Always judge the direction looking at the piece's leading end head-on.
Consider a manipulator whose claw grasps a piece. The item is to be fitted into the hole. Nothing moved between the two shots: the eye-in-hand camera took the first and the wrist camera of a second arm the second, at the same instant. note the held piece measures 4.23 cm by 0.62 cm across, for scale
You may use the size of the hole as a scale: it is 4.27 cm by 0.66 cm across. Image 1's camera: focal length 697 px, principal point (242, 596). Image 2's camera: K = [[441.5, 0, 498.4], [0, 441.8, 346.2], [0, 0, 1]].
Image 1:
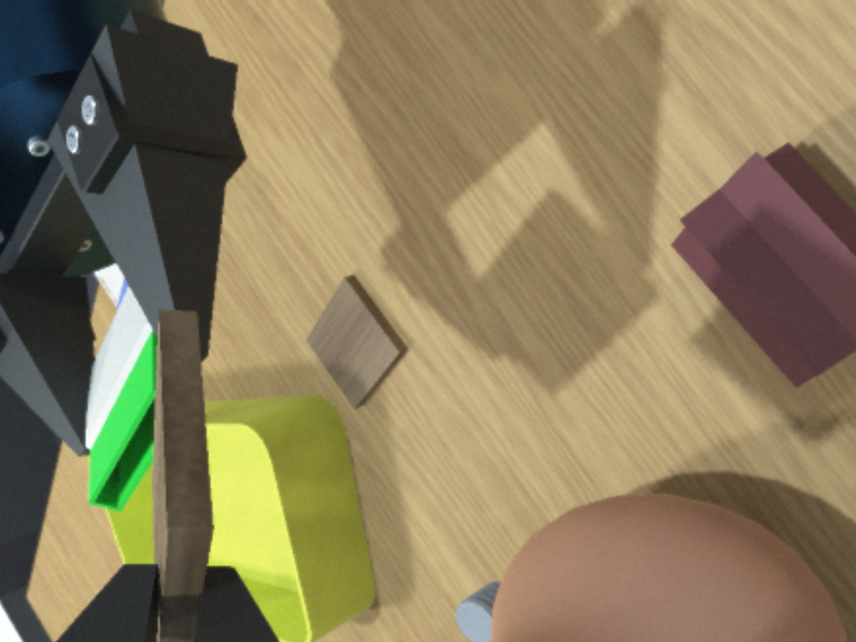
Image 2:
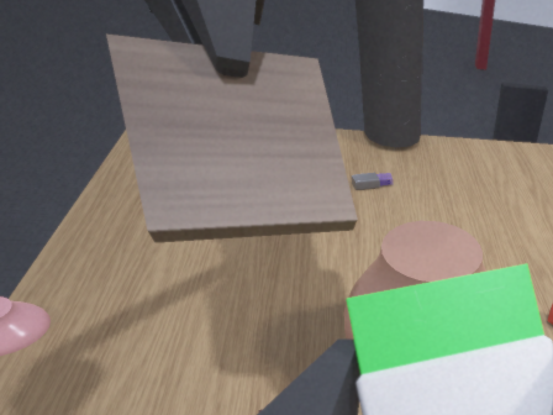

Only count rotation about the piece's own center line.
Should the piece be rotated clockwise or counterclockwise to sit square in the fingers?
Clockwise

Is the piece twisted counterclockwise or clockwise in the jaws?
Counterclockwise
